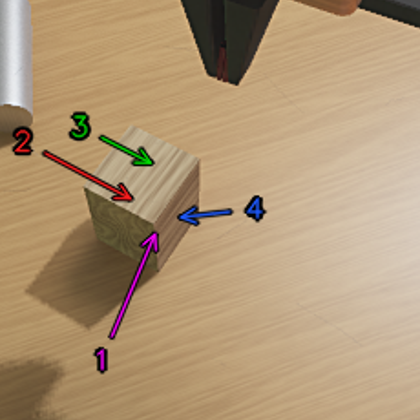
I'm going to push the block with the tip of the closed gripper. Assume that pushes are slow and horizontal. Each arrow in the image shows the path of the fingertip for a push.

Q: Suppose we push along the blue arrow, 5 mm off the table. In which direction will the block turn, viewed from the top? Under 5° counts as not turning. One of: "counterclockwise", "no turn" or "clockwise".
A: counterclockwise
